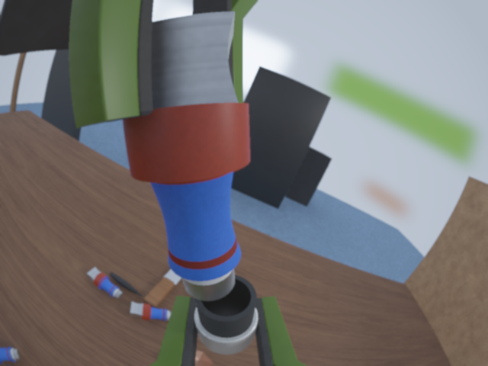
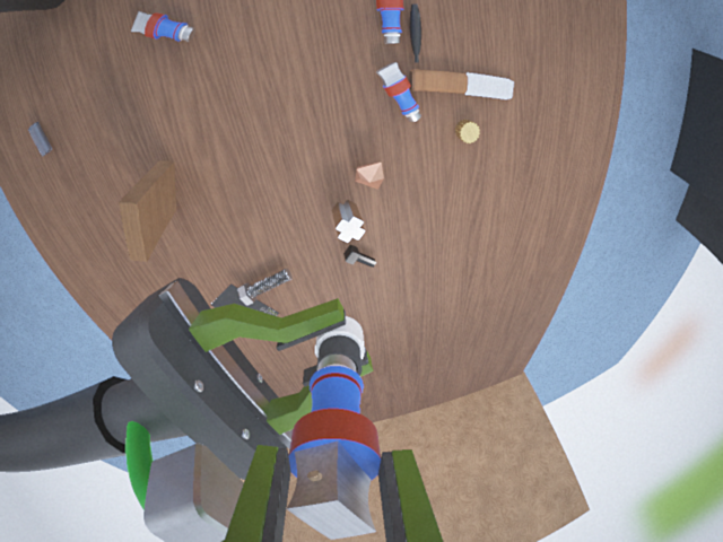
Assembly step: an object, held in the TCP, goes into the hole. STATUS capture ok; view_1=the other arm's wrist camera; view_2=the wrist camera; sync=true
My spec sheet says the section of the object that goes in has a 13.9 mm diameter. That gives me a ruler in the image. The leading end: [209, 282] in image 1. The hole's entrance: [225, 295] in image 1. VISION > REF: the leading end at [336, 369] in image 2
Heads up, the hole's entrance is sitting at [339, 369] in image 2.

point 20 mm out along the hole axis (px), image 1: [225, 242]
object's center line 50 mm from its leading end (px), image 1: [183, 74]
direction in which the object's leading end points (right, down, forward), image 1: [0.04, 0.94, 0.35]
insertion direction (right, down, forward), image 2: [-0.05, -0.39, 0.92]
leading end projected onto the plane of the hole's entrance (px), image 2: [337, 361]
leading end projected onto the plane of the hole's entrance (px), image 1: [210, 291]

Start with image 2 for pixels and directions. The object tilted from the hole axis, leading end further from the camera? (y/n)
yes

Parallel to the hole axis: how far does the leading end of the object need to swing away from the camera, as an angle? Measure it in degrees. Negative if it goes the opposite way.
-6

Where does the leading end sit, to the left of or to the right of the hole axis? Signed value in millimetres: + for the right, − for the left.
-0.9

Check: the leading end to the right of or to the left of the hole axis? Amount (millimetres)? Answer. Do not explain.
left, 0.9 mm

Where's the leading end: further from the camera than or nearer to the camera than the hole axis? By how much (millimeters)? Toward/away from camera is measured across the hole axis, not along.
nearer, 4.5 mm

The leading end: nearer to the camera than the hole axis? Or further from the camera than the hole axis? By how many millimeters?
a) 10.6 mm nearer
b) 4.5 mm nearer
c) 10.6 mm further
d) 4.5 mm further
b
